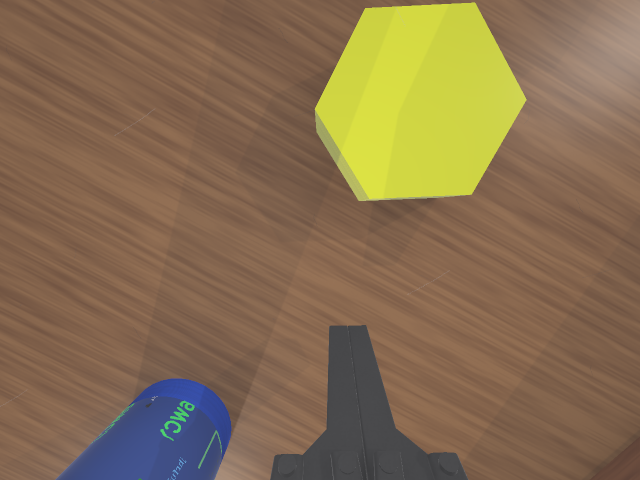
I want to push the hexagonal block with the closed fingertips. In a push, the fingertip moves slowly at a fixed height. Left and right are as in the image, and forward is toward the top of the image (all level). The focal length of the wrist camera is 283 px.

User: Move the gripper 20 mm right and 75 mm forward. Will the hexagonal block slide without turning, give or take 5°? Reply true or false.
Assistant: true
